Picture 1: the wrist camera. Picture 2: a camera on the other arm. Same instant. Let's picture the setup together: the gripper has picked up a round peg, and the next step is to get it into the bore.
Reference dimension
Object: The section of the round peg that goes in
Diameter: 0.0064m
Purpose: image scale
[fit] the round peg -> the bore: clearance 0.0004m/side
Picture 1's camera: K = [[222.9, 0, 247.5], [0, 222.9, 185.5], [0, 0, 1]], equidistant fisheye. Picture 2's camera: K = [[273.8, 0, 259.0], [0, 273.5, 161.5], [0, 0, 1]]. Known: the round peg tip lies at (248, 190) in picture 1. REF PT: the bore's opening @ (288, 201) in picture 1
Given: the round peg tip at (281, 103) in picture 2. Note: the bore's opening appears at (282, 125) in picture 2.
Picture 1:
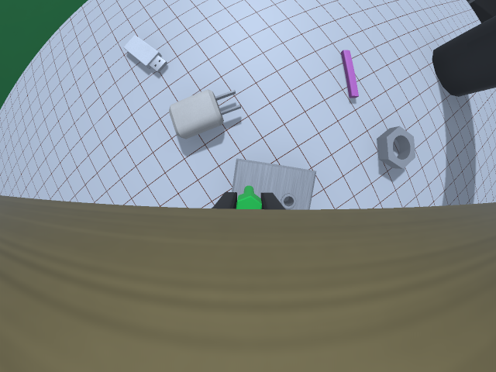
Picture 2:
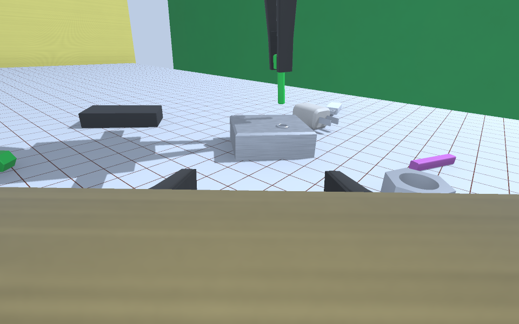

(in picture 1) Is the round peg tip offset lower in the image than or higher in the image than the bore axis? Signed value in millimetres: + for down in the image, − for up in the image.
-9.7
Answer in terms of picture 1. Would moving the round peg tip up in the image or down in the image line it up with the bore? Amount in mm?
Down, 9.7 mm
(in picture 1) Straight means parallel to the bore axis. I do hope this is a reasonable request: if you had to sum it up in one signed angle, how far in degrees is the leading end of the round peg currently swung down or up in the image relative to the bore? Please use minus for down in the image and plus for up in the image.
+5°
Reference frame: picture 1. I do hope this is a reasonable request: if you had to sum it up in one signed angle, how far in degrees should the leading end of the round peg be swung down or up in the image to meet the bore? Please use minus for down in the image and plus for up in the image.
-5°
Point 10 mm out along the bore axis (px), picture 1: (291, 204)
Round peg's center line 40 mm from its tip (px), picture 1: (248, 208)
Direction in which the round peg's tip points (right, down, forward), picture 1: [0.01, -0.20, 0.98]
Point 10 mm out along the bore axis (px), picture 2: (283, 113)
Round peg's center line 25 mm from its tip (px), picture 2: (281, 75)
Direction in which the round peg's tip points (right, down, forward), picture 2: [0.04, 0.90, 0.44]
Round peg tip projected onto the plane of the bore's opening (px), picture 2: (280, 116)
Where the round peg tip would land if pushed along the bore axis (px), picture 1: (249, 187)
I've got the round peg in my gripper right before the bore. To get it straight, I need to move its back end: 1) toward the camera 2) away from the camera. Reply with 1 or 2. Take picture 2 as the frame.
2
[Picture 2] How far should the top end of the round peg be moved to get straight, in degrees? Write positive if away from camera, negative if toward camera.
+3°
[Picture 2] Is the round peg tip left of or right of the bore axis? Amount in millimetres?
Left, 2.4 mm
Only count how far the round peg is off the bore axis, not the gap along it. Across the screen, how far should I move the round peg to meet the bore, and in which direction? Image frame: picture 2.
2.4 mm to the right
